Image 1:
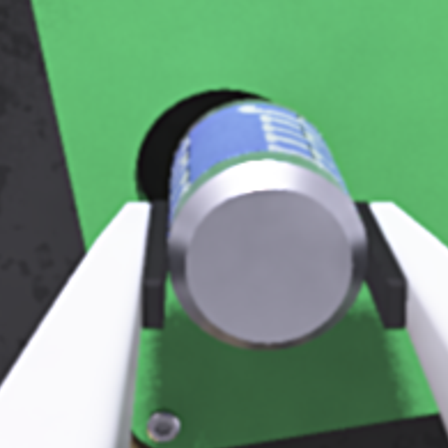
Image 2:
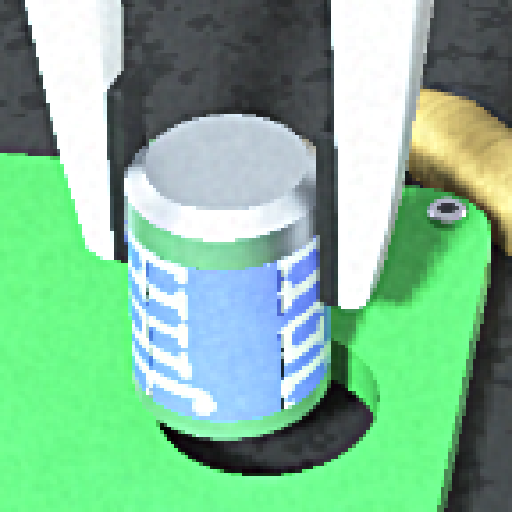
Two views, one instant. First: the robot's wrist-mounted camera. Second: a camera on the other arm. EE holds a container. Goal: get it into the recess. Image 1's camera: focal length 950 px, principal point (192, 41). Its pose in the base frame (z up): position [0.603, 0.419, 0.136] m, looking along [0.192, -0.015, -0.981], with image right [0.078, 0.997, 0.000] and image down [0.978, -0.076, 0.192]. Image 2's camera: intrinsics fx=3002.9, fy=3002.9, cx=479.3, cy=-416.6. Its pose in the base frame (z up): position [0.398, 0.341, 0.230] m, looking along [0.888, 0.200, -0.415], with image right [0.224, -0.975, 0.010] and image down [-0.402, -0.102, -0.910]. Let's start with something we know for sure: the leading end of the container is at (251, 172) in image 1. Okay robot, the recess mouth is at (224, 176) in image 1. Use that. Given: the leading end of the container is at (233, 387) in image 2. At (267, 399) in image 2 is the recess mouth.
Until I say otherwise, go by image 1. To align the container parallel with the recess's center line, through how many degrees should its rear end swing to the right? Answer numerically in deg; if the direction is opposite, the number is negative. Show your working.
Leading end at (251, 172)
20 mm back along its center line: (262, 230)
If it were straight, that would be at (262, 230)
The difference has a component of 0.0 px to the left
At about 8.83 px/mm, that's 0.0 / 8.83 = 0.0 mm
Its rear end leans asin(0.0 / 20) = 0° that way
Answer: 0
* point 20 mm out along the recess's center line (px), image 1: (230, 233)
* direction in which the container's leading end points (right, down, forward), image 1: [0.00, -0.19, 0.98]
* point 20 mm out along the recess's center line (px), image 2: (263, 249)
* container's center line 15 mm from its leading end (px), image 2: (229, 275)
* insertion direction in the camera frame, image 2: [-0.01, 0.91, 0.42]
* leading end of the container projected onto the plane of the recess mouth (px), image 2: (233, 398)
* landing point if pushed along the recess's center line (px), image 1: (250, 169)
